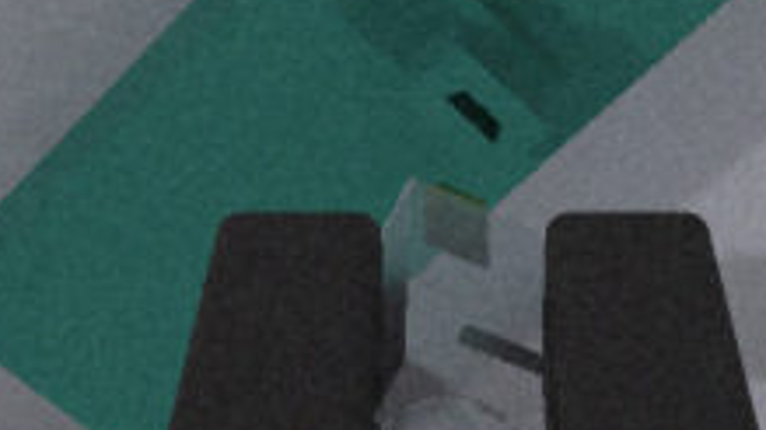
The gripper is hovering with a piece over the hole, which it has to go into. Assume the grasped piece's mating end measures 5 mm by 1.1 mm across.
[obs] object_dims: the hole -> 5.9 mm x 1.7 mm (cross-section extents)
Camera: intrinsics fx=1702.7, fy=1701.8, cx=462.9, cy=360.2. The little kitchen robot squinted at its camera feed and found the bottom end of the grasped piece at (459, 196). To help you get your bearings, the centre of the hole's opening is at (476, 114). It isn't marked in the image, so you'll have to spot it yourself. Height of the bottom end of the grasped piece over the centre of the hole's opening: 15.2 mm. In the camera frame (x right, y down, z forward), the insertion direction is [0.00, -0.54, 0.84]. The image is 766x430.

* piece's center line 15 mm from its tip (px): (461, 302)
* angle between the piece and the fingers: 1°
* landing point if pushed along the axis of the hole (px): (460, 110)
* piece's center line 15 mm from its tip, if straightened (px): (457, 299)
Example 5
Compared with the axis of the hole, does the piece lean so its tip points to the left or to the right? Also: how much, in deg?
left, 1°
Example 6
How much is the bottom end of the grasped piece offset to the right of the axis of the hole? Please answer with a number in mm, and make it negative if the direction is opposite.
-1.4
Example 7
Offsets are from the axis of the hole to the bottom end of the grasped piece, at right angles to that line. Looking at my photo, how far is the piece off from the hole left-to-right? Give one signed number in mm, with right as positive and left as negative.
-1.4 mm
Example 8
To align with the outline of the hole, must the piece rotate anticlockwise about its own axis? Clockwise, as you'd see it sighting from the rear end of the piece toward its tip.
no
